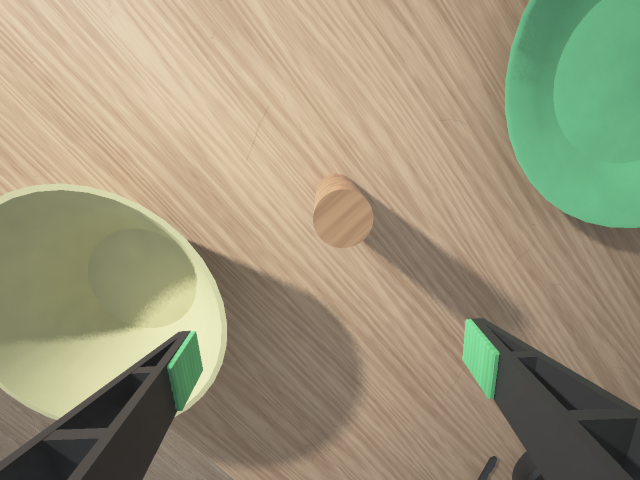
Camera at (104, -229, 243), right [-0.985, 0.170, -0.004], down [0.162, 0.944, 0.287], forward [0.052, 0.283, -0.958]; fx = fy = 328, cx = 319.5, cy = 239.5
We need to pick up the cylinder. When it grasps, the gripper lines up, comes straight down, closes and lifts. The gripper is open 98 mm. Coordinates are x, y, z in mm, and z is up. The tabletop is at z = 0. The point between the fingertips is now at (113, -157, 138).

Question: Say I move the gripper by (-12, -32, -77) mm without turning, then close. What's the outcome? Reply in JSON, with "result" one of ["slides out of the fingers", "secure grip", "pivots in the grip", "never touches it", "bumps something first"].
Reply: {"result": "secure grip"}

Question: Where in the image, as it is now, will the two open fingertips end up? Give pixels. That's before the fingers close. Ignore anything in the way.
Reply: (252, 217) and (424, 208)

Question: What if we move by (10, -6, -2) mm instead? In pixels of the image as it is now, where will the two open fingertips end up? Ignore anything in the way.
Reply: (172, 336) and (433, 325)

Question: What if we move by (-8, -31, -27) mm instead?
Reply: (221, 247) and (452, 236)

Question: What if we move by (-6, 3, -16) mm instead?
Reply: (229, 330) and (461, 320)
